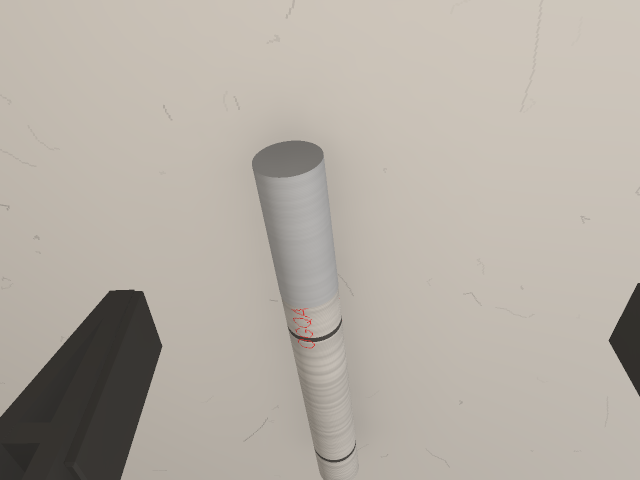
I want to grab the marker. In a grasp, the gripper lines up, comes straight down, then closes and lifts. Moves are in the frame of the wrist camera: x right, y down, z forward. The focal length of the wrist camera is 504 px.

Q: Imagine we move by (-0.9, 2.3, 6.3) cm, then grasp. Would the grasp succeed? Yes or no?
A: Yes
